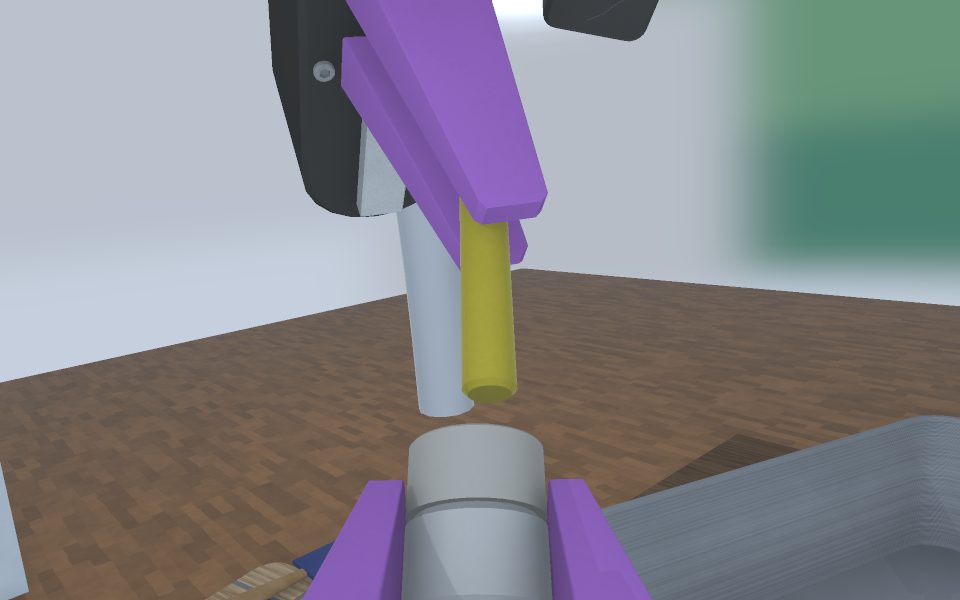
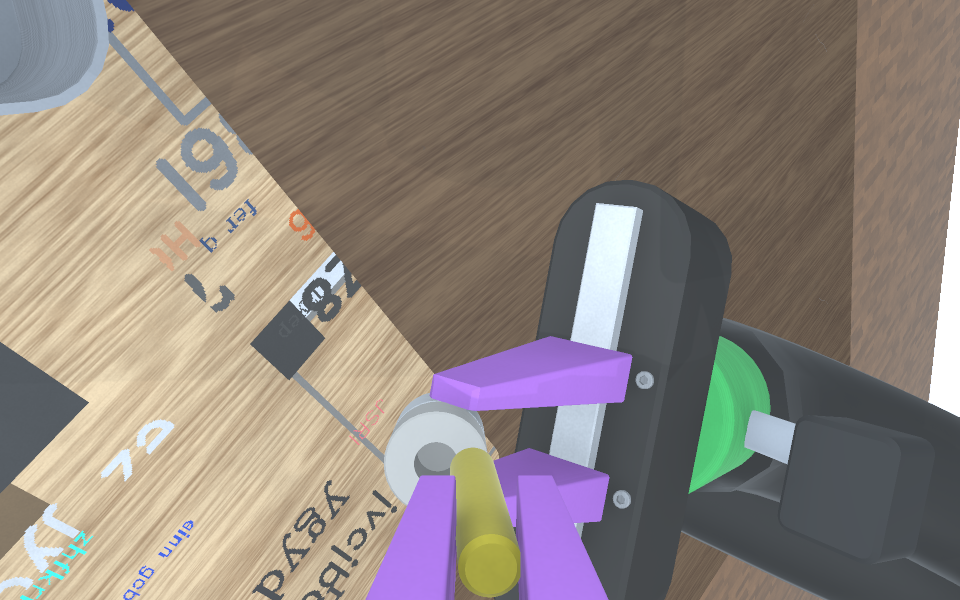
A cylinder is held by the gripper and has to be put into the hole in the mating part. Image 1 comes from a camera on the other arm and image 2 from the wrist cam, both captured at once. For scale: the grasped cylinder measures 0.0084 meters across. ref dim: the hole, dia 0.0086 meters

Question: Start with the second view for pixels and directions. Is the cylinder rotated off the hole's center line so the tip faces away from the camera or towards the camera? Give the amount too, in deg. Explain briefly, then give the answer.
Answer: If it were straight, the cylinder would be seen about 16° from end-on
It's seen about 18° from end-on
Its back end leans 18 - 16 = 2° away from the camera, so its tip points towards the camera
Answer: 2° towards

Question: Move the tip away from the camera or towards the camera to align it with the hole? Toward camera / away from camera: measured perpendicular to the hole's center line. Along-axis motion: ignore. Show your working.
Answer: The second view: tip at [472, 468], hole at [436, 463]
The first view: tip at [489, 394], hole at [476, 449]
Let g be the gap along the axis, d the offset away from the second view's camera, and s the offset to the right in the second view
s ≈ 6.9 mm
In the second view it looks 0.0 mm out along the axis: 0.27 g + 0.96 d - 0.09 s = 0.0
In the first view it looks 8.0 mm out along the axis: 0.93 g + 0.05 d + 0.37 s = 8.0
Solving: g = 5.9 mm, d = -1.0 mm
Answer: Away

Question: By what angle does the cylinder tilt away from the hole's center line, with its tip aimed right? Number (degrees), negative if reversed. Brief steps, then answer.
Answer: Tip at [472, 468]
30 mm back along its center line: [484, 533]
If it were straight, that would be at [475, 528]
The difference has a component of 9.2 px right
At about 7.0 px/mm, that's 9.2 / 7.0 = 1.3 mm
Its back end leans asin(1.3 / 30) = 2° that way, so its tip points left
Answer: -2
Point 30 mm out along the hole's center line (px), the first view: [475, 287]
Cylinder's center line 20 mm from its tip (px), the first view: [485, 281]
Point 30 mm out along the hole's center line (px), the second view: [428, 519]
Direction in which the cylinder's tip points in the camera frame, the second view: [-0.07, -0.07, 1.00]
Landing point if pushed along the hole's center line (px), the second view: [471, 459]
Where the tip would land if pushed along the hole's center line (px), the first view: [490, 432]

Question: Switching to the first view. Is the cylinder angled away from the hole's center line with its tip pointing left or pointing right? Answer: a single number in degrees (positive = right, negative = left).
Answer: 1
